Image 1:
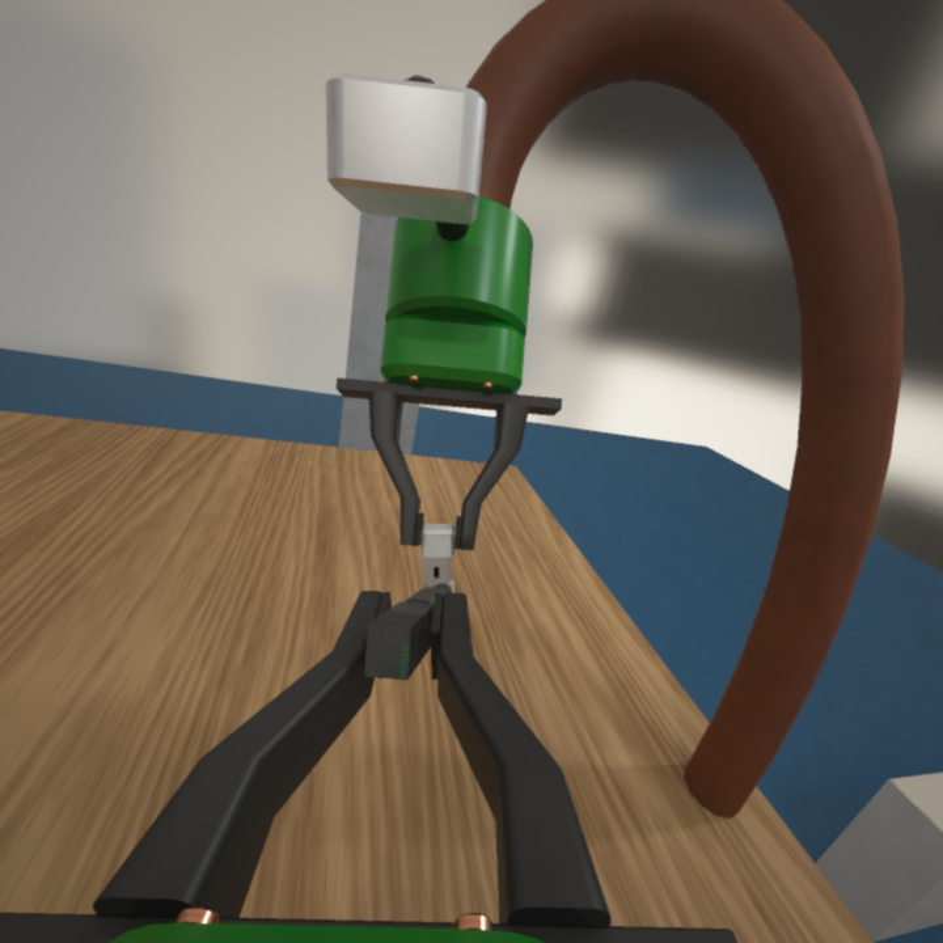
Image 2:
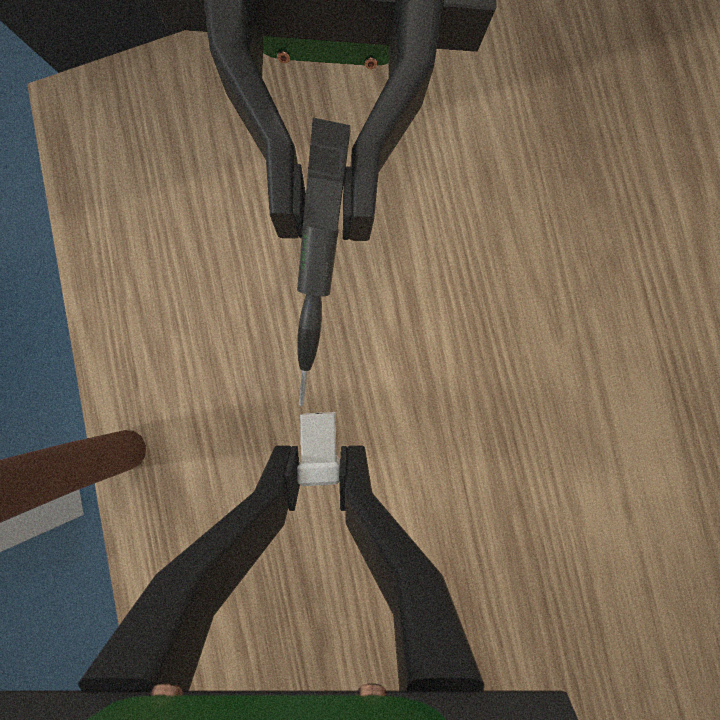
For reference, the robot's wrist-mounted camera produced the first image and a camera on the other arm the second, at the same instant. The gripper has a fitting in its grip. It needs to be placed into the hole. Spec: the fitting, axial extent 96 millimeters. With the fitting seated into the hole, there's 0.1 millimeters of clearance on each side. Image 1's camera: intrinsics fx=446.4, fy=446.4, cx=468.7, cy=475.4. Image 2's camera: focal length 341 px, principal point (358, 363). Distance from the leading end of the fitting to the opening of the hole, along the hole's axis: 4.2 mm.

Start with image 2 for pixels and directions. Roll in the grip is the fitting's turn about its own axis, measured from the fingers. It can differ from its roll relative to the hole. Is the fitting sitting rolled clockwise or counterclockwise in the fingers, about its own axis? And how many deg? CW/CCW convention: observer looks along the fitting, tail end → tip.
Hard to tell from this view: probably between 7 degrees clockwise and 21 degrees counterclockwise. A closer look or another angle would help.
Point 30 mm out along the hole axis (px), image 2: (316, 339)
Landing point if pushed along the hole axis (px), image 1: (452, 580)
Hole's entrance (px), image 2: (318, 413)
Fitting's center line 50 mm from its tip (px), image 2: (314, 283)
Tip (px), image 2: (301, 403)
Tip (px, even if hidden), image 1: (452, 586)
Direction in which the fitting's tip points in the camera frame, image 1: [0.12, 0.09, 0.99]
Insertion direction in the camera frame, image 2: [0.04, 0.99, -0.10]
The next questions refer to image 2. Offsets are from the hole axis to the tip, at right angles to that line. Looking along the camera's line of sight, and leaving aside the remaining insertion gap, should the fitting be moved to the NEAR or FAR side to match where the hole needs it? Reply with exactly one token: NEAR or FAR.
NEAR
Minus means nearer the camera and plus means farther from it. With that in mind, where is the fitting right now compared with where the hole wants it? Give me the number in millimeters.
+5.2 mm
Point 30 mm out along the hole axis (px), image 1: (434, 622)
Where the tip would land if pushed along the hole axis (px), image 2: (301, 413)
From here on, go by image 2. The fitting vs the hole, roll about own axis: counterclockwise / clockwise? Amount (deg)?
Can't tell exactly from this view: somewhere between 11 degrees clockwise and 17 degrees counterclockwise. I'd look again from closer, or from another side.
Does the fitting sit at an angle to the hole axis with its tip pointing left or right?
Left
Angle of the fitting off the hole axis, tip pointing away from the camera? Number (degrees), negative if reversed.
+33
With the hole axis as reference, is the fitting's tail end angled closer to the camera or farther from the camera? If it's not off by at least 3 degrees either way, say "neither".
Closer
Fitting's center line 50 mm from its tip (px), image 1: (429, 610)
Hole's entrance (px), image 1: (436, 572)
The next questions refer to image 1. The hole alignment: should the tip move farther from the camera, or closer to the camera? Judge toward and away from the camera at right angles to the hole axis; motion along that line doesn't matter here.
Closer
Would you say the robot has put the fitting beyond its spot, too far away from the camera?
Yes
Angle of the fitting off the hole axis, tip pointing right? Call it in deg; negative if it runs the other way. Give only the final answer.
+10
